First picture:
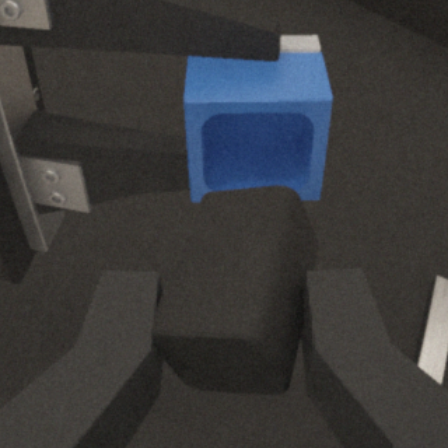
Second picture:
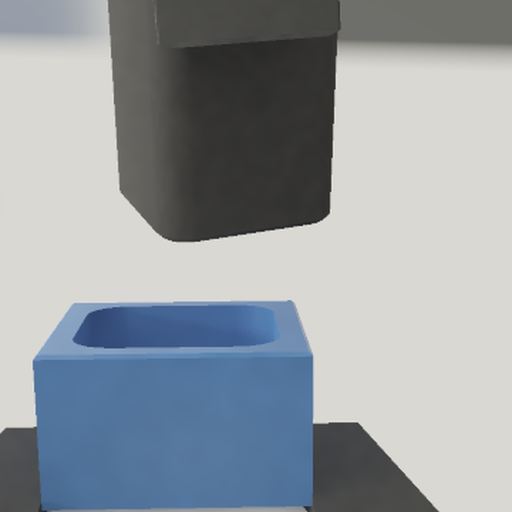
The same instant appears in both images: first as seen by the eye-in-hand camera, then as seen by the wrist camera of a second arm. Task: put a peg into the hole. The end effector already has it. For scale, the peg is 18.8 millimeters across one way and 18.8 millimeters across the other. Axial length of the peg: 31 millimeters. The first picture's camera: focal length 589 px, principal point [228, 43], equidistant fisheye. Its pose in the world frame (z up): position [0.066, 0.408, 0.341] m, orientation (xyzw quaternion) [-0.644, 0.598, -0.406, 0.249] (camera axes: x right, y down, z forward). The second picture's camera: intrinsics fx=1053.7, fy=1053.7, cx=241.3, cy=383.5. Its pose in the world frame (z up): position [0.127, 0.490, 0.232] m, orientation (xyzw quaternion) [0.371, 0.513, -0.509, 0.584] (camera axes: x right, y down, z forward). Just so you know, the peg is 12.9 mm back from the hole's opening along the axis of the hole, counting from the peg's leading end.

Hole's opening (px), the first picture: [257, 155]
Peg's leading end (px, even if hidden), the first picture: [261, 222]
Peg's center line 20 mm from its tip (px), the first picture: [235, 310]
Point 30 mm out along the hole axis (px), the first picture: [264, 281]
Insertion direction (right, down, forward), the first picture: [0.00, -0.53, 0.85]
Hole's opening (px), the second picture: [178, 324]
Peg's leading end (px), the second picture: [222, 204]
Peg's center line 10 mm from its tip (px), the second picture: [221, 110]
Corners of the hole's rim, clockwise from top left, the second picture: [91, 306], [272, 304], [282, 346], [66, 348]
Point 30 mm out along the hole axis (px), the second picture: [171, 36]
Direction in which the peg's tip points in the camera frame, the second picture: [0.00, 0.87, 0.50]
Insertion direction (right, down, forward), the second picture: [0.01, 0.96, 0.27]
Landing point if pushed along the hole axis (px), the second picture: [223, 323]
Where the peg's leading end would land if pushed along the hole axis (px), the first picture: [258, 173]
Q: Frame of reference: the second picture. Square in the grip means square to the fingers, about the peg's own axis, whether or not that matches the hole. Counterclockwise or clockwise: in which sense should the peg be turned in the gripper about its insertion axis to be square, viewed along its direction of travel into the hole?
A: Clockwise
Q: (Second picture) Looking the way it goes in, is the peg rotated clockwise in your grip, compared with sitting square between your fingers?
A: No
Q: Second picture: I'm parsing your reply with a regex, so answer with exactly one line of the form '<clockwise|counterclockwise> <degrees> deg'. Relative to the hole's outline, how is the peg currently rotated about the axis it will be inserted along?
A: counterclockwise 21 deg
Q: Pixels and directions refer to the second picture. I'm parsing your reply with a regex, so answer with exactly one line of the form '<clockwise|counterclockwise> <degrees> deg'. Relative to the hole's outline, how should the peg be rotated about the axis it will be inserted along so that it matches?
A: clockwise 21 deg
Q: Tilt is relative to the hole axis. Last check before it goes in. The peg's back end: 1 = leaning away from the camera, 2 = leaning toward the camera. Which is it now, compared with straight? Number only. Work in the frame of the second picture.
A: 2
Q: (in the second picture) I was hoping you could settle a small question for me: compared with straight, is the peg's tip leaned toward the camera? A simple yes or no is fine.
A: No
